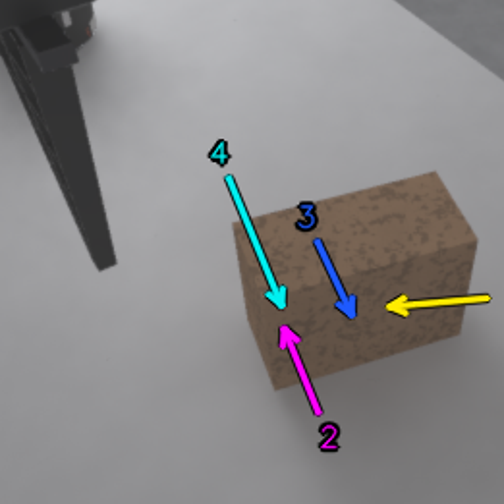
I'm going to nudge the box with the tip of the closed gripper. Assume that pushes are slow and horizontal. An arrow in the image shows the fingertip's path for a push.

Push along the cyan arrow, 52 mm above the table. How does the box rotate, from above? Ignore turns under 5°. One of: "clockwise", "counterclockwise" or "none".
counterclockwise
